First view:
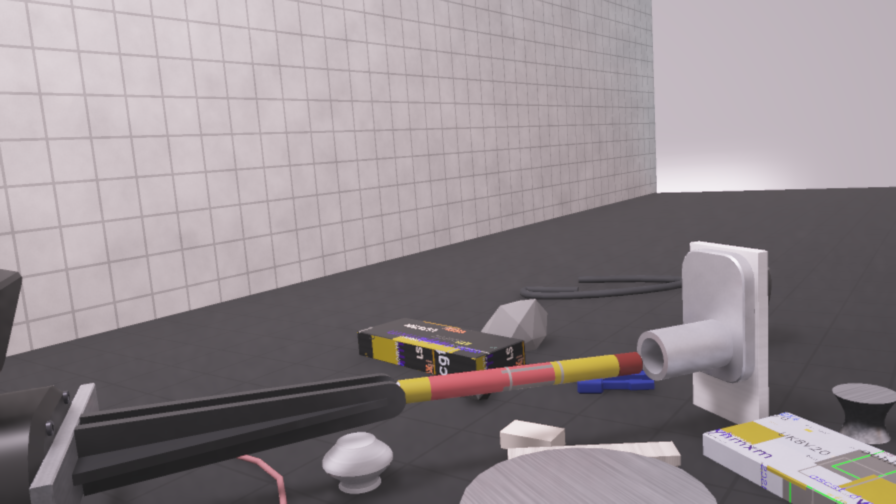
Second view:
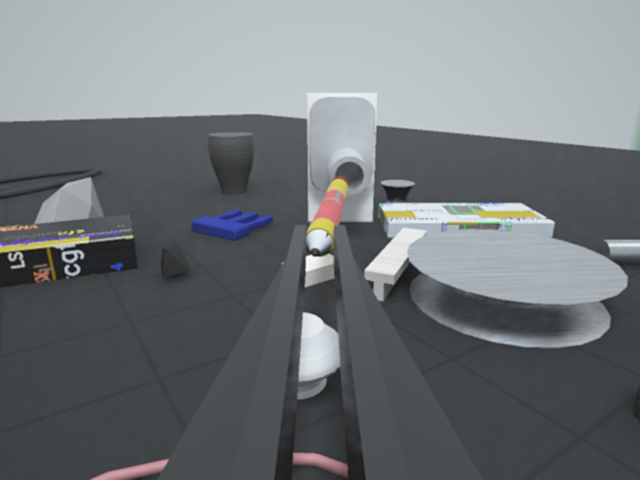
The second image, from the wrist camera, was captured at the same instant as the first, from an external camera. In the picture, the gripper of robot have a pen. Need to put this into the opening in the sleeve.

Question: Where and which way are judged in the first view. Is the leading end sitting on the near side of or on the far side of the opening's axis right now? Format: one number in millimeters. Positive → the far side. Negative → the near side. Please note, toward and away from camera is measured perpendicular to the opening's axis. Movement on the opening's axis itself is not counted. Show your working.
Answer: Leading end at [638, 362], opening at [652, 355]
Gap along the axis ≈ 3.5 mm
Pushed straight in, it lands at [645, 361]
Its miss has a component of 8.2 px to the far side
Scale that way ≈ 1.25 px/mm
Offset = 8.2 / 1.25 = 6.6 mm
So: 6.6
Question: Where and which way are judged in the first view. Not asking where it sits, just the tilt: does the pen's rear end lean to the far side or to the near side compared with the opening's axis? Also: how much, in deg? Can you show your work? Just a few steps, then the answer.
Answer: Leading end at [638, 362]
50 mm back along its center line: [538, 375]
If it were straight, that would be at [543, 382]
The difference has a component of 4.2 px to the far side
At about 0.98 px/mm, that's 4.2 / 0.98 = 4.3 mm
Its rear end leans asin(4.3 / 50) = 5° that way, so its leading end points to the near side
So: Far side, 5 degrees
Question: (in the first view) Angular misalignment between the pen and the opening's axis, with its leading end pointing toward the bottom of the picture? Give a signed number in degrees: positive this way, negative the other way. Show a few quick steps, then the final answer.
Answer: Leading end at [638, 362]
50 mm back along its center line: [538, 375]
If it were straight, that would be at [543, 382]
The difference has a component of 7.7 px toward the top of the picture
At about 2.3 px/mm, that's 7.7 / 2.3 = 3.3 mm
Its rear end leans asin(3.3 / 50) = 4° that way, so its leading end points toward the bottom of the picture
So: 4
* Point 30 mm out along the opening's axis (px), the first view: [595, 367]
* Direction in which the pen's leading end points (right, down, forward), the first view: [0.97, -0.07, 0.24]
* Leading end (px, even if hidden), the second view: [340, 184]
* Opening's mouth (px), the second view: [349, 176]
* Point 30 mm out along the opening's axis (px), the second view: [353, 186]
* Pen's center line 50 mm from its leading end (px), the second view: [333, 202]
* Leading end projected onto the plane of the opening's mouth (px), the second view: [339, 183]
